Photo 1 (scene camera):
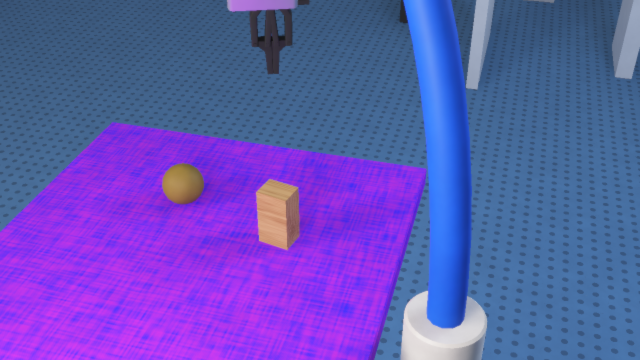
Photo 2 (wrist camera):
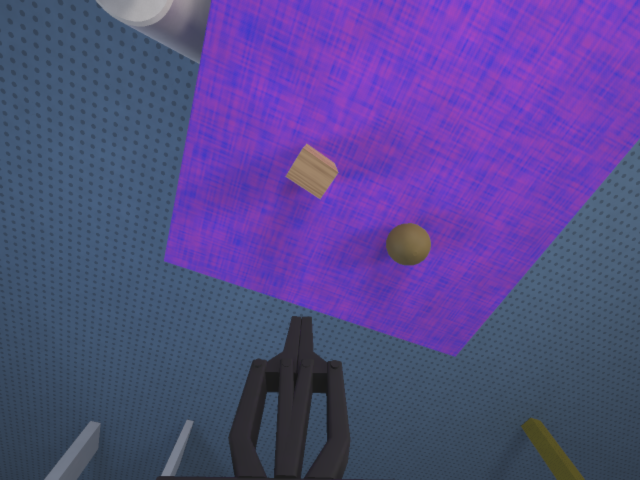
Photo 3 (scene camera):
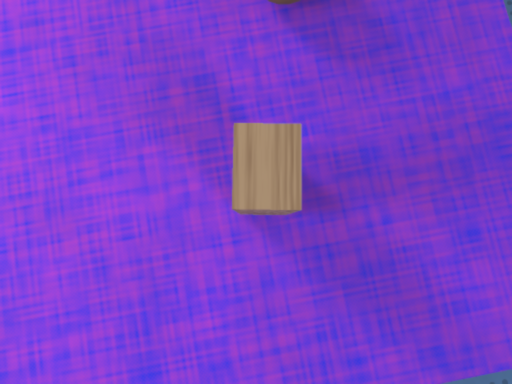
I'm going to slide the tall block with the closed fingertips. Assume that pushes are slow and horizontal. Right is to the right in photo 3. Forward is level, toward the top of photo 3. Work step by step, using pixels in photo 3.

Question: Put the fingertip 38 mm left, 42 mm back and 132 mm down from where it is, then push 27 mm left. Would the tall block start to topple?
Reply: Center of mass: (264, 178)
Path: (331, 171) to (278, 170)
The push is 64 mm up, and the edge of the base is 16 mm past the center of mass.
Tipping takes table friction over about 0.2, and most tables have more.
Answer: Yes.
